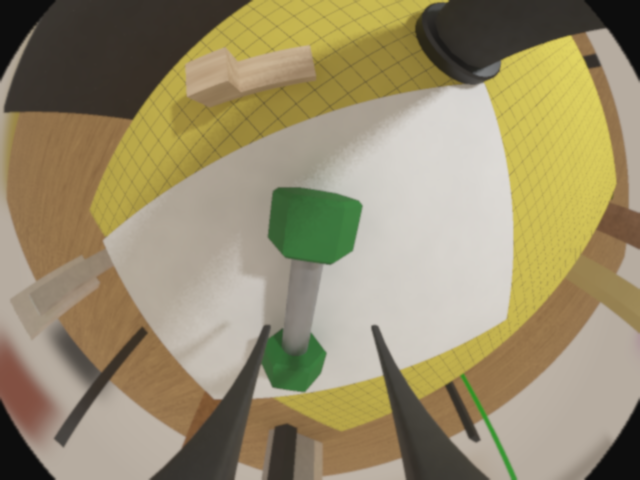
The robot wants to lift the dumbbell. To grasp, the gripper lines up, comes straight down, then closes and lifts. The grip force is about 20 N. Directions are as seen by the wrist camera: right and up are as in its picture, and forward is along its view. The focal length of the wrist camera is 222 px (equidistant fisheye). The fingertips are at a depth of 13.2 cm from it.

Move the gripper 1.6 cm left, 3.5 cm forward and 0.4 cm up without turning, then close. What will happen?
It slips out of the fingers as they lift.

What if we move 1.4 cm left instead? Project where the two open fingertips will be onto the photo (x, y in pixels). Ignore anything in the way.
[250, 325] and [349, 327]

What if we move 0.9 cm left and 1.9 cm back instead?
[249, 337] and [362, 339]
